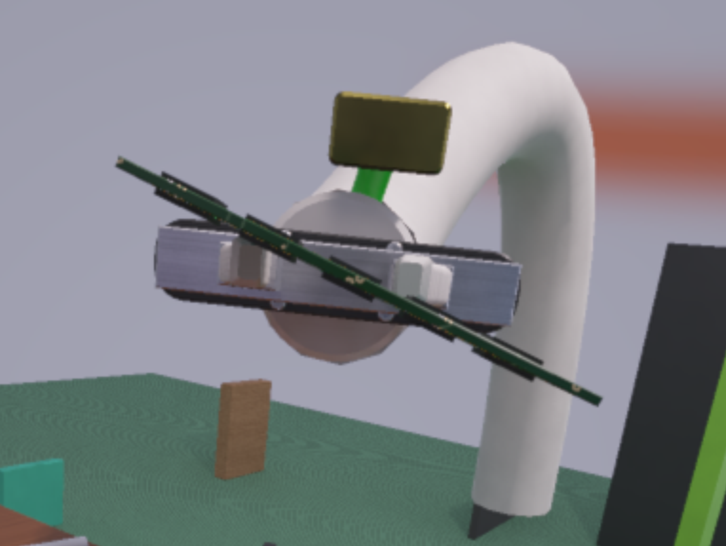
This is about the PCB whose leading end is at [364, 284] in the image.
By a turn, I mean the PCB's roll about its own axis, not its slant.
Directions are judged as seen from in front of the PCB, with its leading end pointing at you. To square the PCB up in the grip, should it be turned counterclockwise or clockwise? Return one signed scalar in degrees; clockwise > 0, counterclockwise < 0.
-19.4
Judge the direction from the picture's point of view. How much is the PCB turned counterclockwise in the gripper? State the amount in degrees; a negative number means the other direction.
-19.4
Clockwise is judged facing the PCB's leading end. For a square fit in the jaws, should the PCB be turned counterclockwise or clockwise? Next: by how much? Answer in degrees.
Counterclockwise, 19.4°
